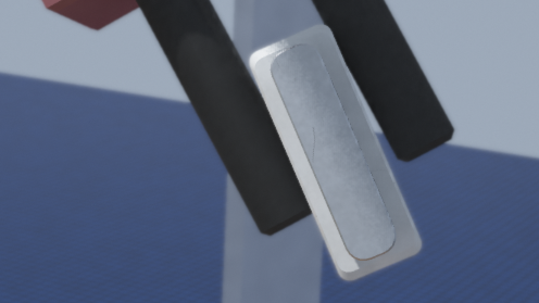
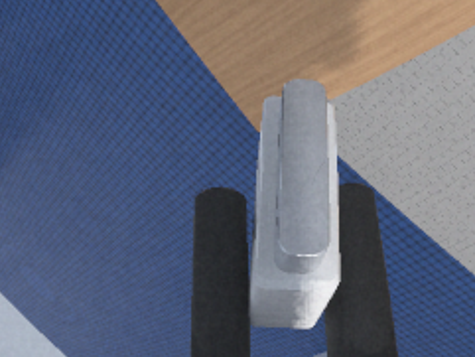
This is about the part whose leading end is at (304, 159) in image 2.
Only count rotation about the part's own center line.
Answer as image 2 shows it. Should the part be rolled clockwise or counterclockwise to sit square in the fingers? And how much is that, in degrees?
Counterclockwise, 5°

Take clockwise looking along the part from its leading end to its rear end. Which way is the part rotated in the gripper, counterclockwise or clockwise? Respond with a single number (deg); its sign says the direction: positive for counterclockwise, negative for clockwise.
-5

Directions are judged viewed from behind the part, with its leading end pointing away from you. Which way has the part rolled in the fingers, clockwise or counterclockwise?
Counterclockwise
